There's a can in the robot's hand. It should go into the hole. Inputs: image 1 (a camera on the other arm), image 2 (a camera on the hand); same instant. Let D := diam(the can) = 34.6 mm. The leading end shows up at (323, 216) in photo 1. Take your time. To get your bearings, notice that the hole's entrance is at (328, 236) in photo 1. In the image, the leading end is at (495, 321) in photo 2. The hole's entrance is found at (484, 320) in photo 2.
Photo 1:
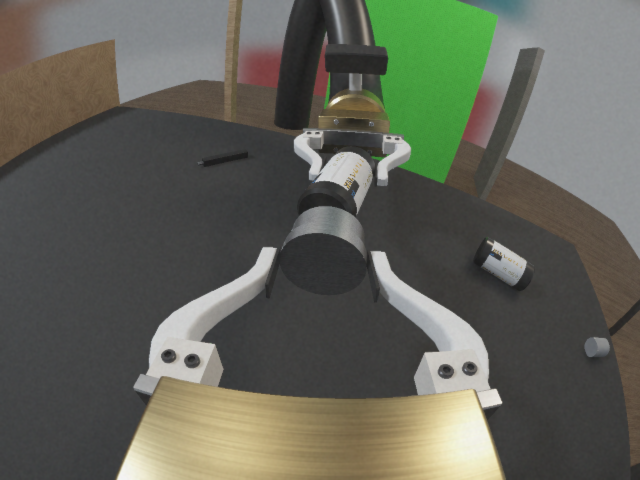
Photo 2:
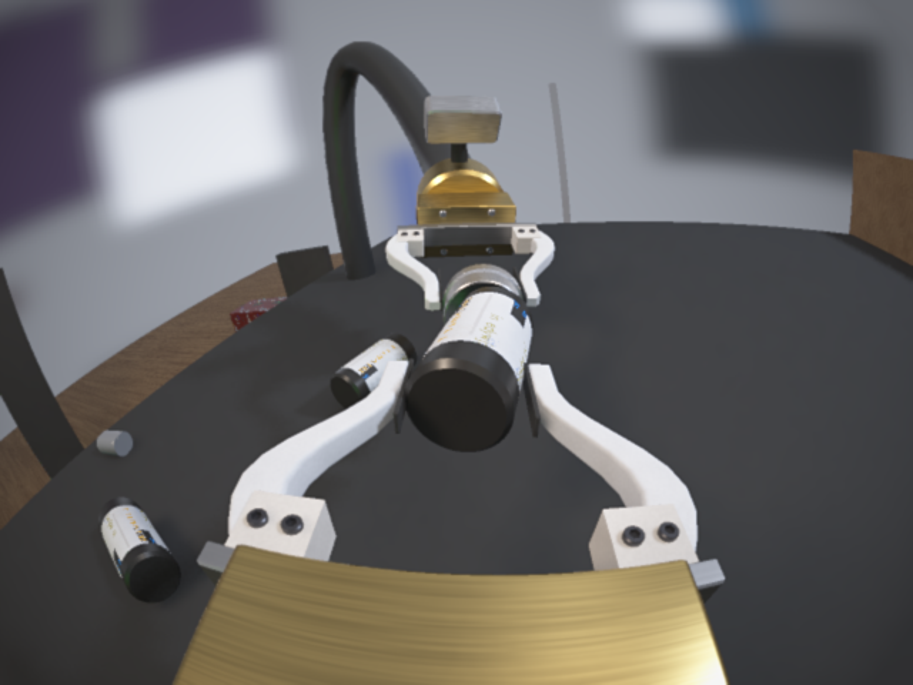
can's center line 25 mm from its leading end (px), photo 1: (336, 194)
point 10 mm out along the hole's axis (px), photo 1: (330, 225)
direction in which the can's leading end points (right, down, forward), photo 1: [-0.36, 0.62, -0.70]
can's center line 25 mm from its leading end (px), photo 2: (484, 345)
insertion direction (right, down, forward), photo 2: [0.05, -0.45, 0.89]
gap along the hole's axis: 12 mm
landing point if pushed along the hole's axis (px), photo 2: (493, 311)
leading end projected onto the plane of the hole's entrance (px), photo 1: (320, 229)

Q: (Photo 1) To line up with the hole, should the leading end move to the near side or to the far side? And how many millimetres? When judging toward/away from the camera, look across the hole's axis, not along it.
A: 4 mm to the far side

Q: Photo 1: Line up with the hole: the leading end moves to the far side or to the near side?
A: far side

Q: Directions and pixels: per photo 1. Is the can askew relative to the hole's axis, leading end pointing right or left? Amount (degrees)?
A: 12 deg left

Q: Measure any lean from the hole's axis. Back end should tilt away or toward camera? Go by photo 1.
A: away

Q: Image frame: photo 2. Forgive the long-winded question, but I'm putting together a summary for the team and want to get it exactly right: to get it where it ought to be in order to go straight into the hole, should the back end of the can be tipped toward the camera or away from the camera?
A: Away

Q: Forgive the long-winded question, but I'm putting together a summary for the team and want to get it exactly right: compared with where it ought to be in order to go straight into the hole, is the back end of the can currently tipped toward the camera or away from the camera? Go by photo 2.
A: Toward

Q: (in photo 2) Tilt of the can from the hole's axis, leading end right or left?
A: right
